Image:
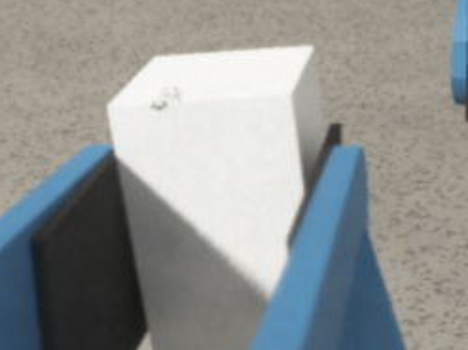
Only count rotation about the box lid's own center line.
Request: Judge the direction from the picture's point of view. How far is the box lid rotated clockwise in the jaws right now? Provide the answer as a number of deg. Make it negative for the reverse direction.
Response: -5.0
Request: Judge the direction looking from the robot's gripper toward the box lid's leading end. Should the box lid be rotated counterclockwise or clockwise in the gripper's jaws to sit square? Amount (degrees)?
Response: 5.0° clockwise
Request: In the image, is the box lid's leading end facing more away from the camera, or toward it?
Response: away
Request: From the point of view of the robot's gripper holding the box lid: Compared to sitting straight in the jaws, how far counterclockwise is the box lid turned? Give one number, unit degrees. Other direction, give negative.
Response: 5.0
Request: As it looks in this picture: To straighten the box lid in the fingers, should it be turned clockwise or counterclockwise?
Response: clockwise
